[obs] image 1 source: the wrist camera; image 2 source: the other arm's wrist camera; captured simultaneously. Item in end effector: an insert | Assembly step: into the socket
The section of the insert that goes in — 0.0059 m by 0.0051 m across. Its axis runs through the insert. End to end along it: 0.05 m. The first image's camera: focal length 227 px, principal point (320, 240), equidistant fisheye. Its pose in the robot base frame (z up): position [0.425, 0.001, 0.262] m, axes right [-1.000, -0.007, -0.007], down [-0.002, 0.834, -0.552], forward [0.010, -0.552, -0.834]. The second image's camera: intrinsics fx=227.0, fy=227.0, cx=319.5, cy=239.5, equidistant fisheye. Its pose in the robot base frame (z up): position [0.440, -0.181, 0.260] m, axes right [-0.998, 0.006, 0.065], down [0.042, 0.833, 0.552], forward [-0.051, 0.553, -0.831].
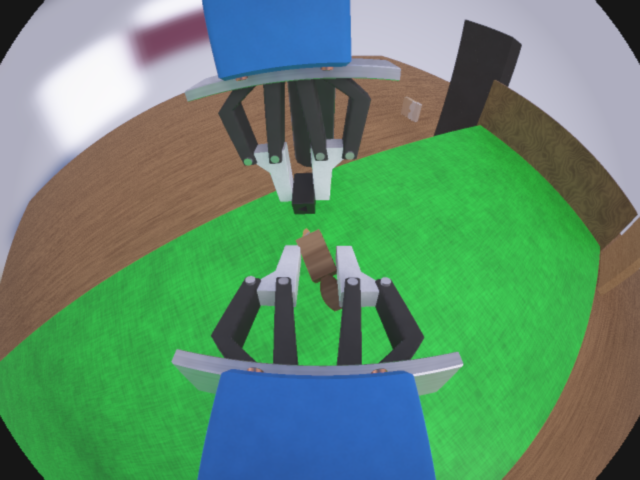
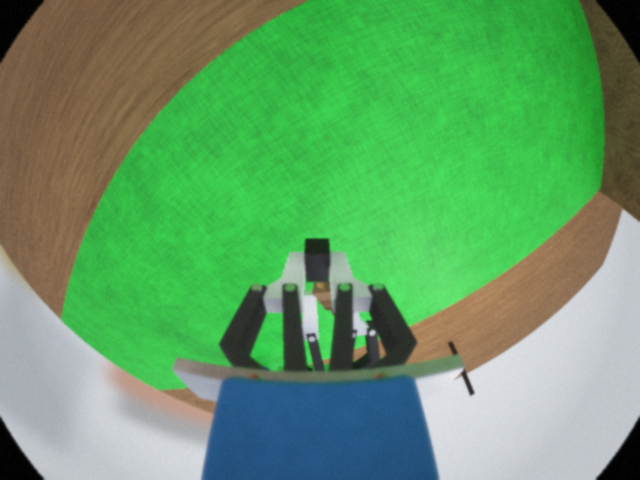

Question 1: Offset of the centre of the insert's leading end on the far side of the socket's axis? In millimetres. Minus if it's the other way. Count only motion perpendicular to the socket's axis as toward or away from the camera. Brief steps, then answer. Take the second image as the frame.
The second image: tip at (319, 283), socket at (317, 274)
The first image: tip at (305, 229), socket at (303, 209)
Let g be the gap along the axis, d the offset away from the second image's camera, and s the offset to the right in the second image
s ≈ 1.4 mm
In the second image it looks 5.3 mm out along the axis: 0.64 g - 0.77 d + 0.01 s = 5.3
In the first image it looks 11.8 mm out along the axis: 0.84 g + 0.54 d - 0.08 s = 11.8
Solving: g = 12.1 mm, d = 3.2 mm
So: 3.2
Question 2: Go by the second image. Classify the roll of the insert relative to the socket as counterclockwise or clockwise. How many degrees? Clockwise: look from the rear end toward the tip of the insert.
Unclear from this view: somewhere between 13 deg clockwise and 19 deg counterclockwise. A closer look or another angle would help.
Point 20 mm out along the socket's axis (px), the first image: (302, 239)
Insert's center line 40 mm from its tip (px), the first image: (332, 292)
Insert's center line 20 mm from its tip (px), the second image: (330, 298)
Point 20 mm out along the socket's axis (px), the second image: (317, 293)
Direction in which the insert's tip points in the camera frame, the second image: [-0.37, -0.68, -0.63]
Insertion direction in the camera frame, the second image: [0.00, -0.75, -0.67]
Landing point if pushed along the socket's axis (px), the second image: (319, 270)
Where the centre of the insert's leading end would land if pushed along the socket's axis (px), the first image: (306, 211)
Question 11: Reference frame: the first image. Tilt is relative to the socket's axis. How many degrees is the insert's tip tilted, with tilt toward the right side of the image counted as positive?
-22°
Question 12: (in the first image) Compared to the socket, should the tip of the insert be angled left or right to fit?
Right.
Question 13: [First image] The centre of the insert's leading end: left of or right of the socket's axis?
Right
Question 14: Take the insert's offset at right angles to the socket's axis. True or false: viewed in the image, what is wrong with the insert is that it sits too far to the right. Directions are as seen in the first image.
True
